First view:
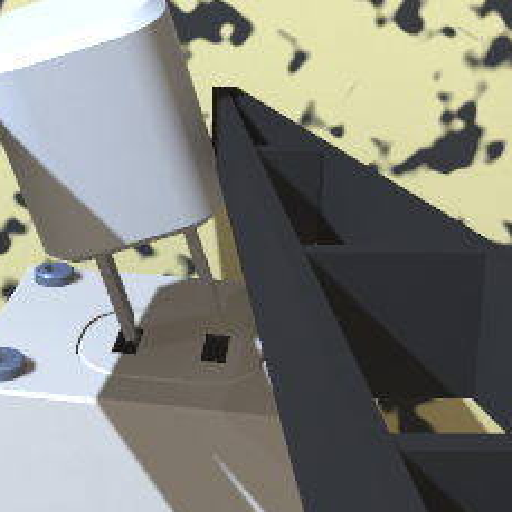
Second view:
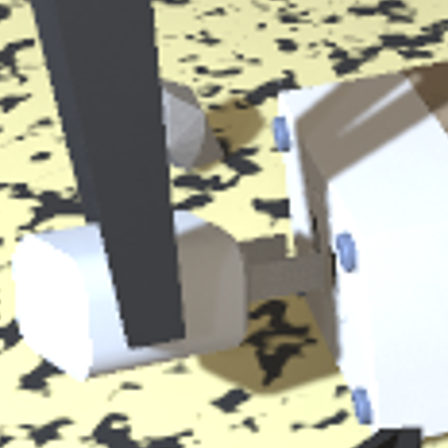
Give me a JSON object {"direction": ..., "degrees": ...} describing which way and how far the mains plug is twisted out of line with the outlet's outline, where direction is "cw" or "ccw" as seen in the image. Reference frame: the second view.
{"direction": "ccw", "degrees": 11}
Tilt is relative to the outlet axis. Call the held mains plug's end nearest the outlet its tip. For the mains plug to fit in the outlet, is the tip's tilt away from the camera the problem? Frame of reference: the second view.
Yes
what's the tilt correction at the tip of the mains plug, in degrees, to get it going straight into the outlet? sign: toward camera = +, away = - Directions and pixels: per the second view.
+20°
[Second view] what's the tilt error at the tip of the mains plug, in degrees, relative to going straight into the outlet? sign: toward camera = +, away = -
-20°
